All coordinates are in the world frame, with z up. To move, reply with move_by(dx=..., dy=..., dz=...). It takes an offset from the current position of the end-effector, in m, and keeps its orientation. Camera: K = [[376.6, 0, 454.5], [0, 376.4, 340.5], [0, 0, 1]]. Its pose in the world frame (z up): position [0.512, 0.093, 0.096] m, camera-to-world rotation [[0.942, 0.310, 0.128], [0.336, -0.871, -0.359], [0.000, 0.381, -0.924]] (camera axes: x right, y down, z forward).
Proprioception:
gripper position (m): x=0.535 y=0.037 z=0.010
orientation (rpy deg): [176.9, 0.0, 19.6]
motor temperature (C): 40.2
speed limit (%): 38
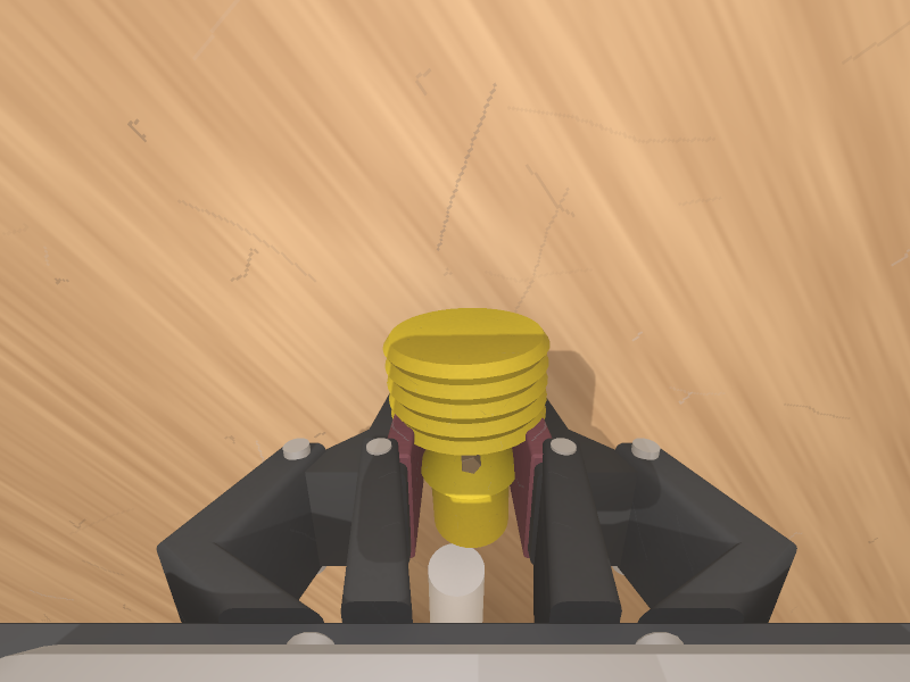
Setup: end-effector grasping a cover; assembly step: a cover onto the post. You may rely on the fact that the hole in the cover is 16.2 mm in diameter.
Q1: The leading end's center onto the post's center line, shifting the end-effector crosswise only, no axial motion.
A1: move_by(dx=-0.004, dy=-0.001, dz=0.003)
